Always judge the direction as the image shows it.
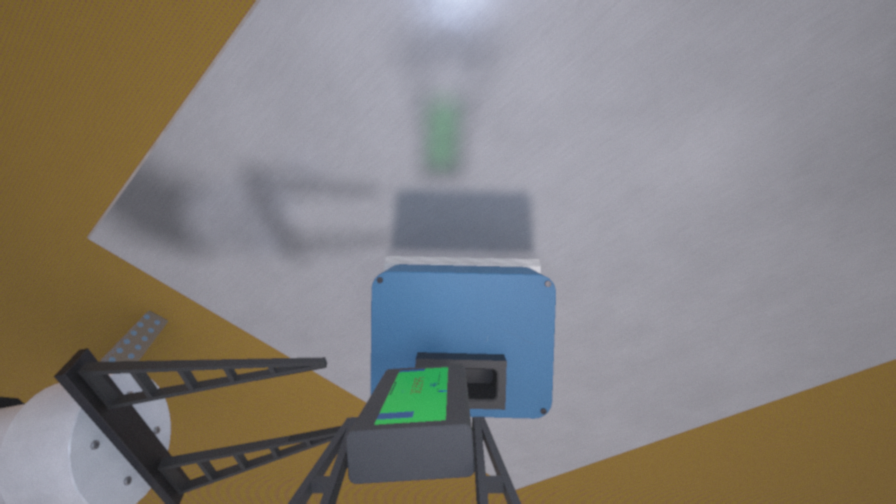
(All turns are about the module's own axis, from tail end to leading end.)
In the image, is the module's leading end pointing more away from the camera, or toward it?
away
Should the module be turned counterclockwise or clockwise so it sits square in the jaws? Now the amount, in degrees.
clockwise, 3 deg
